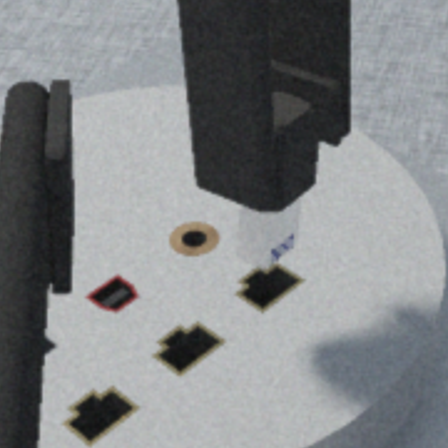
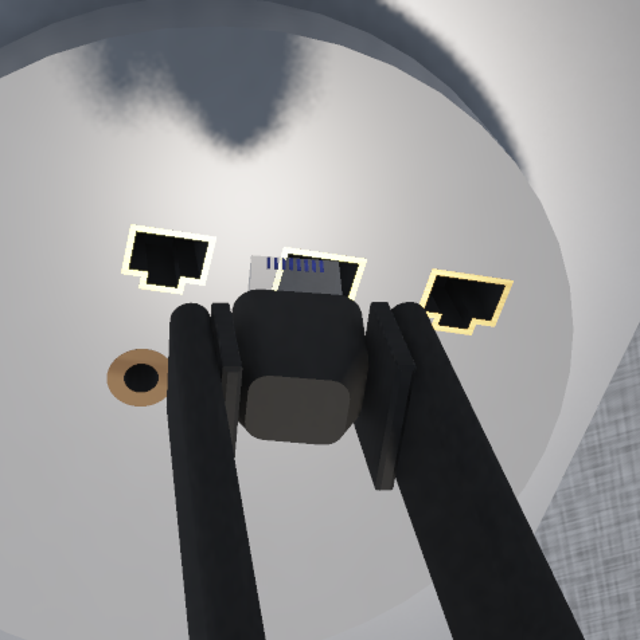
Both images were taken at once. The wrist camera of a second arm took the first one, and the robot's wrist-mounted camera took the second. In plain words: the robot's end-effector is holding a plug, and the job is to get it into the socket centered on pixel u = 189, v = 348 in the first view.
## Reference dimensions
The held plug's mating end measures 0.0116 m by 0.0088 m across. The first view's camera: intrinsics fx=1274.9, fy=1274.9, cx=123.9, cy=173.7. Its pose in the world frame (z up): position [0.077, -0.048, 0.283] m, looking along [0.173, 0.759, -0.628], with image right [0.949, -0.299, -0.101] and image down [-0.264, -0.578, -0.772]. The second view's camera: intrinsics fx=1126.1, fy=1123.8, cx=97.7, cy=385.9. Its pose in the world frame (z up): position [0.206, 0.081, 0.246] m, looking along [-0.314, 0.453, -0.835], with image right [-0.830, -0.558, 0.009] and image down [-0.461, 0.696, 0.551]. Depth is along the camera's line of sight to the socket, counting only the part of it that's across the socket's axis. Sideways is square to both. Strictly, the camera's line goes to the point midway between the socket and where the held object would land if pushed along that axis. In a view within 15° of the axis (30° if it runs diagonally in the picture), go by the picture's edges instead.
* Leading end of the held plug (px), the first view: (267, 251)
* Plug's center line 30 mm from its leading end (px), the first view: (277, 121)
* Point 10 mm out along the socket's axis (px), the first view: (185, 315)
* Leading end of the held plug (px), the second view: (291, 279)
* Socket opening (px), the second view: (318, 277)
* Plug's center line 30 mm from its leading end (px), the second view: (296, 398)
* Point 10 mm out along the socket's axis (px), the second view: (329, 307)
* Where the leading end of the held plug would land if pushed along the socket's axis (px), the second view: (265, 196)
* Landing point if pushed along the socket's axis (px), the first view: (271, 347)
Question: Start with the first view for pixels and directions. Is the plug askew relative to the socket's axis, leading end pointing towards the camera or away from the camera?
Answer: Towards
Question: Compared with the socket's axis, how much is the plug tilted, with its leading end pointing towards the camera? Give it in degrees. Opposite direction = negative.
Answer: +6
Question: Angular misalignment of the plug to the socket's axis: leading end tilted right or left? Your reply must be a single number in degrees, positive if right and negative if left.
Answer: -6
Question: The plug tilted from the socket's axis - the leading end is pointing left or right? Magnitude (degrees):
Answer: Left, 6 deg
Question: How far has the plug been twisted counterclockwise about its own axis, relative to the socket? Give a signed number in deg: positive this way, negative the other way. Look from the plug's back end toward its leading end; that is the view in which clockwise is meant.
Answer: +9
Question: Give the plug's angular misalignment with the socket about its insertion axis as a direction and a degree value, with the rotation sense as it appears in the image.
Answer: anticlockwise 9 deg
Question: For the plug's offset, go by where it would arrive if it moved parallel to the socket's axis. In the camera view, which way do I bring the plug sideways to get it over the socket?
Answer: To the left
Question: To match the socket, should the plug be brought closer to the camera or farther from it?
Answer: Farther
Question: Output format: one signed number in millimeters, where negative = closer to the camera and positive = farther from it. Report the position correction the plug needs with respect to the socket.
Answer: 1.0
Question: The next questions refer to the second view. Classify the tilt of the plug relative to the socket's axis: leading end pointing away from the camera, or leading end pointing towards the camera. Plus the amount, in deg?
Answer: Away, 4 deg
